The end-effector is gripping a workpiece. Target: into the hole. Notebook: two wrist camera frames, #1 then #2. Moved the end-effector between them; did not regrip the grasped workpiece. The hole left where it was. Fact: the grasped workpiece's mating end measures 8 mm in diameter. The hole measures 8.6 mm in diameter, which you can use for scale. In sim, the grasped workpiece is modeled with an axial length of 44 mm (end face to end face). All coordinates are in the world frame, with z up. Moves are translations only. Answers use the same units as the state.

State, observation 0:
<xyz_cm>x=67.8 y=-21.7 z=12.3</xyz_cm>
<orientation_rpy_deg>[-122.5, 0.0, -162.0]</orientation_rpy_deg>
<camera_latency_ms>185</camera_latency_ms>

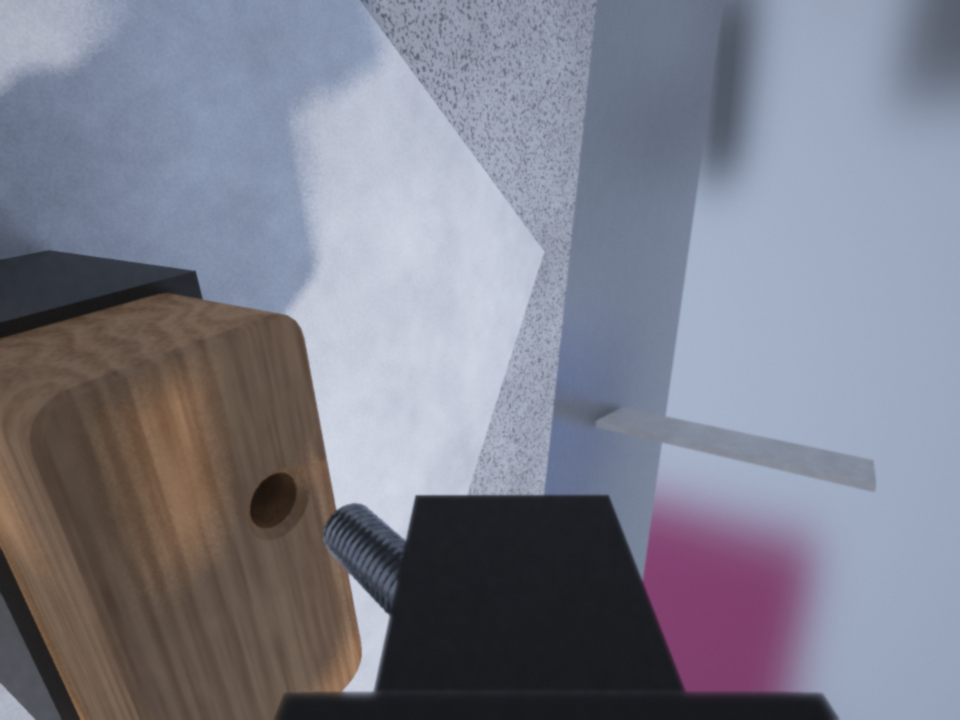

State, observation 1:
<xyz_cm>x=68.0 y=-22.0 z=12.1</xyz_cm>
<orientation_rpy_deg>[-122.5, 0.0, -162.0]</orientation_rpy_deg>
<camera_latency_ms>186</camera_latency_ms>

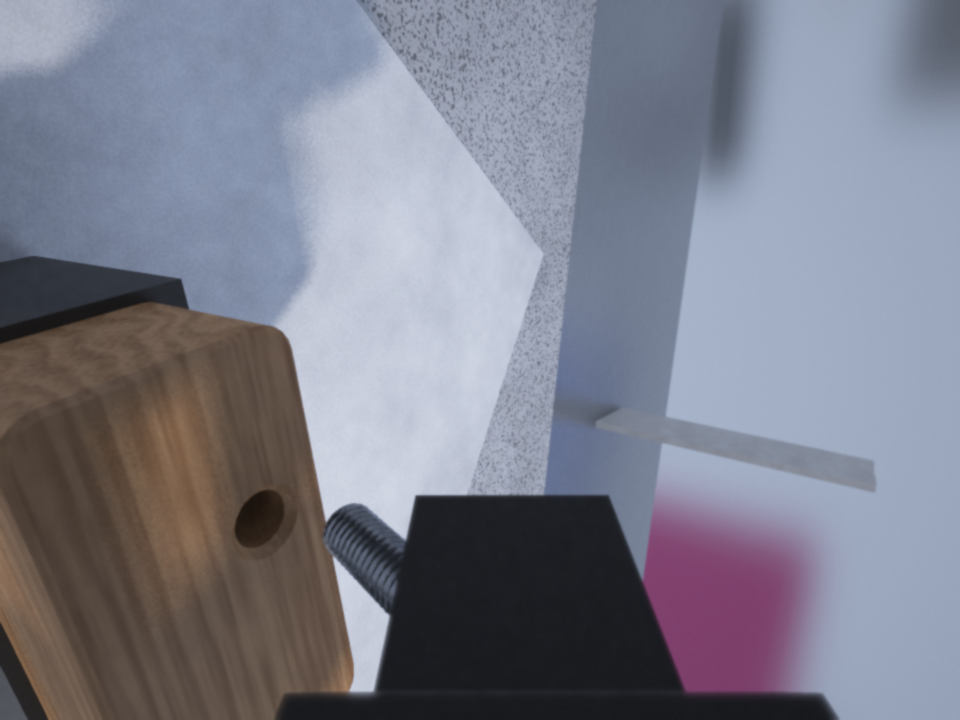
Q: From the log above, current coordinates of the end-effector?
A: x=68.0 y=-22.0 z=12.1
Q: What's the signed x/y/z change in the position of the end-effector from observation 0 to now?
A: x=0.2 y=-0.3 z=-0.2
